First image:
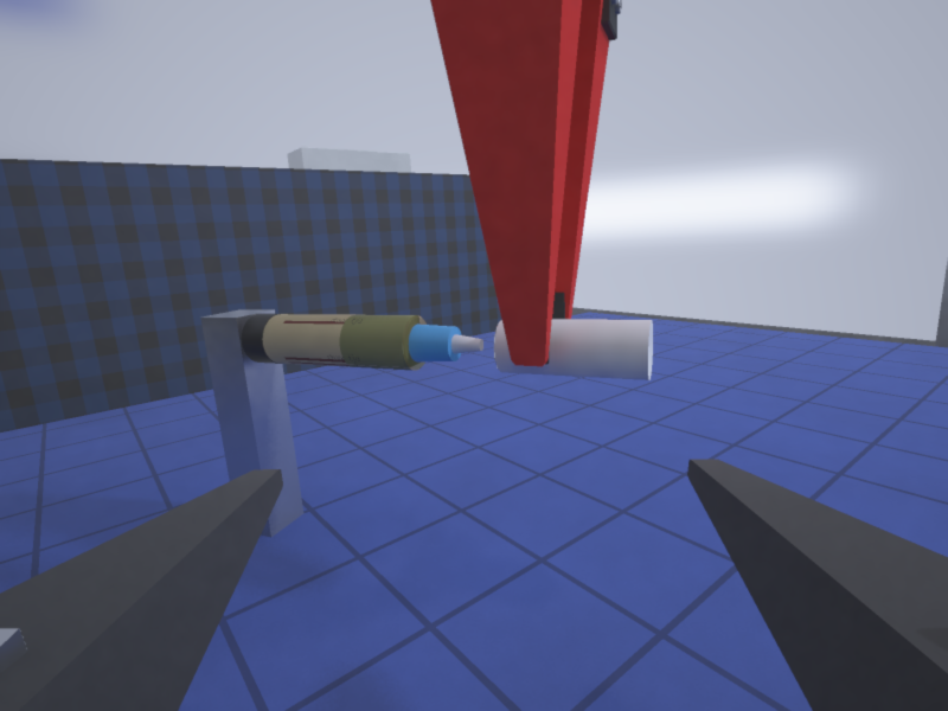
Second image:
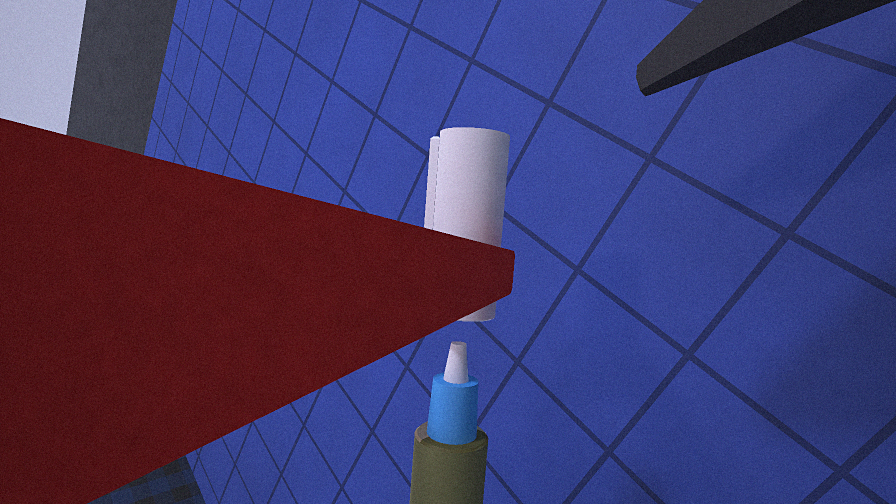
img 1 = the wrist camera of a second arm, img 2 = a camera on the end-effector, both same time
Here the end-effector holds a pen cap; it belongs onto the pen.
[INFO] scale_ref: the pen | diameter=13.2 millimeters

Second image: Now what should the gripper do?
It's lined up and straight, so slide it straight on.
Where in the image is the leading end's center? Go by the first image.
(503, 345)
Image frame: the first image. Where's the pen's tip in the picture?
(481, 345)
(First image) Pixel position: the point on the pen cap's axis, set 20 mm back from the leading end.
(563, 347)
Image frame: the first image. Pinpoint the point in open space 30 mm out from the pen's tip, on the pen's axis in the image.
(570, 347)
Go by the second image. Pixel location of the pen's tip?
(458, 343)
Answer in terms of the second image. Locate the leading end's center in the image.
(460, 314)
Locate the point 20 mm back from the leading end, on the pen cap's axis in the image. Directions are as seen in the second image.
(467, 237)
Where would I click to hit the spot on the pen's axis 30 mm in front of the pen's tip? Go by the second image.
(467, 228)
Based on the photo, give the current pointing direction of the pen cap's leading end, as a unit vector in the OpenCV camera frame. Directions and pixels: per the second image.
[-0.08, 0.99, 0.07]
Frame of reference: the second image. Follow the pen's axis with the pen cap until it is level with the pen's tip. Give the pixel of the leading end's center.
(458, 343)
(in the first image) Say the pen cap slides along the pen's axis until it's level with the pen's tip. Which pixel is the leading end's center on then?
(481, 345)
